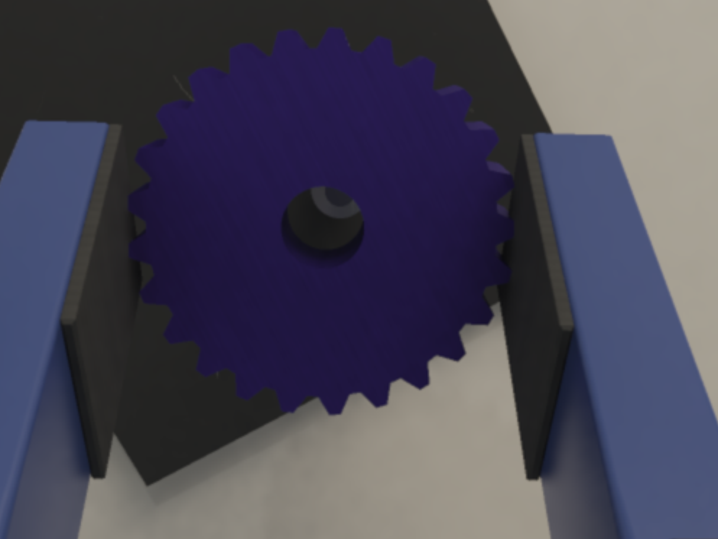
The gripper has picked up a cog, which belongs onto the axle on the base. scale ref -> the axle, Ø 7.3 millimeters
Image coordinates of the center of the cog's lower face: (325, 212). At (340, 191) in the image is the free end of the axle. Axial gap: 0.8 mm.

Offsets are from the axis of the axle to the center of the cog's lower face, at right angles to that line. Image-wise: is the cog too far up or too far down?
Too far down

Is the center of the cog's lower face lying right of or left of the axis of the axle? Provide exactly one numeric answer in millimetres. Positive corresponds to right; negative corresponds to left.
-2

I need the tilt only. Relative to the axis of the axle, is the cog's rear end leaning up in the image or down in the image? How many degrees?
Down, 1°

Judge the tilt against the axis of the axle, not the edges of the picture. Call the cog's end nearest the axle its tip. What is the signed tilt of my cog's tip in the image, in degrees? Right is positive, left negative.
2°

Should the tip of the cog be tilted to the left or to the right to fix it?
The tip should be tilted to the left.

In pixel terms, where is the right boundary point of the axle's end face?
(355, 191)

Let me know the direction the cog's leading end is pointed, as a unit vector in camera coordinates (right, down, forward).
[-0.03, -0.20, 0.98]

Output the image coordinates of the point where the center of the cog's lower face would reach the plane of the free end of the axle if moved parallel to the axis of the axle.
(325, 211)
